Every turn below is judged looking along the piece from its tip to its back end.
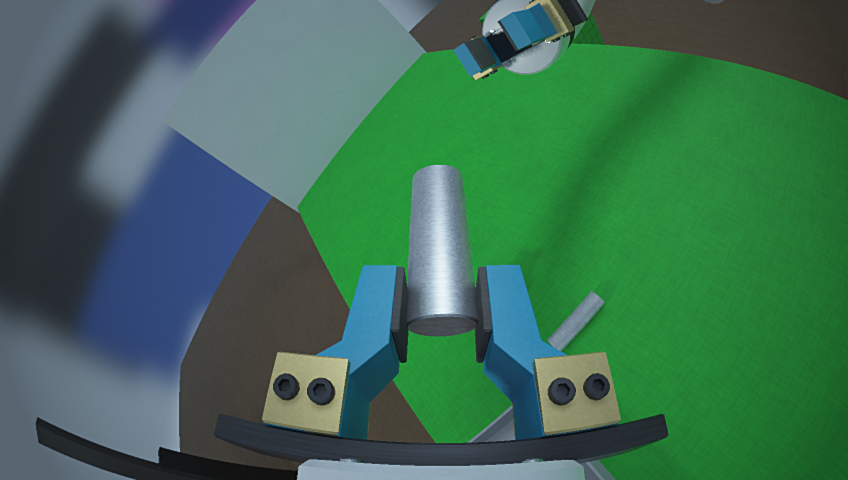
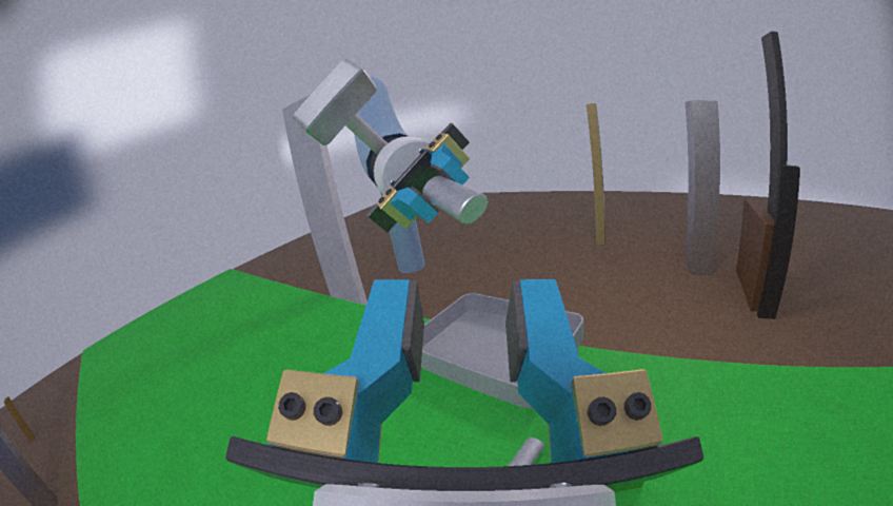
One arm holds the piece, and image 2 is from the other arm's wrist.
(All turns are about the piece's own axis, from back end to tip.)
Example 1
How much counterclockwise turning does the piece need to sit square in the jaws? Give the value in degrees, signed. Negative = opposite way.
4.0
